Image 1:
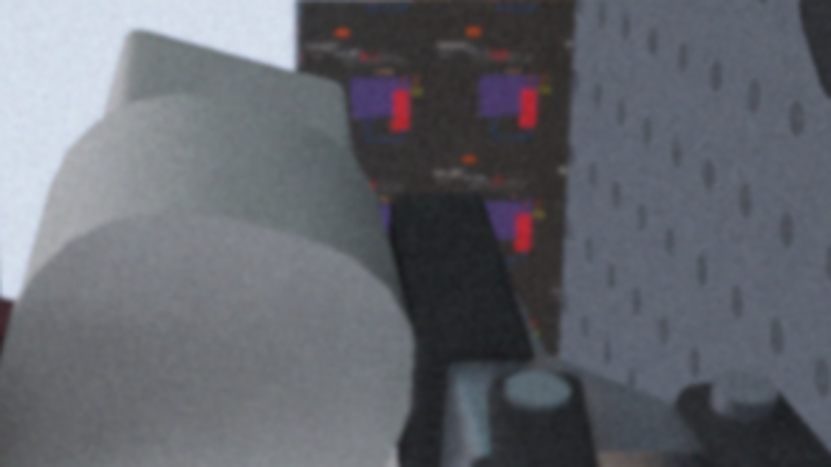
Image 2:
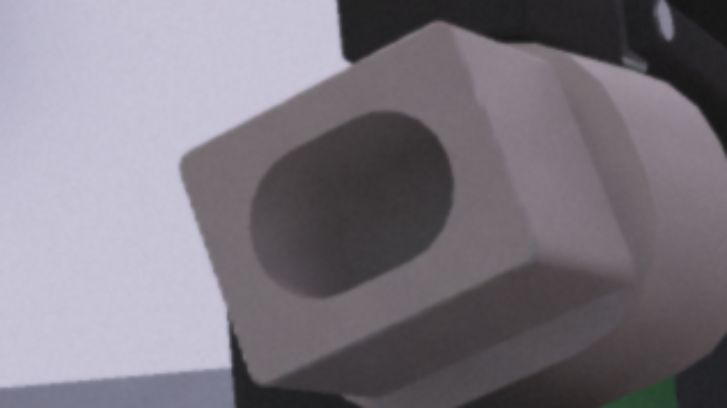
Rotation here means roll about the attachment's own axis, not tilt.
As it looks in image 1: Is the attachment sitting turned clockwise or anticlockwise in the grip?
clockwise
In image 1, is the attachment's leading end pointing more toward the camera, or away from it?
away
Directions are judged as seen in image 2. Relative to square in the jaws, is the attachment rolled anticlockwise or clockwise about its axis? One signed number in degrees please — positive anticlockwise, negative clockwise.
+16
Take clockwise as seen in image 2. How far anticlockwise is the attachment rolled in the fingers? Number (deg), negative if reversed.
+16
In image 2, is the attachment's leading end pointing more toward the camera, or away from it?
toward
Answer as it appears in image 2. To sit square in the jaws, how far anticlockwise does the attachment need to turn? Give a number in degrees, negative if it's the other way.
-16
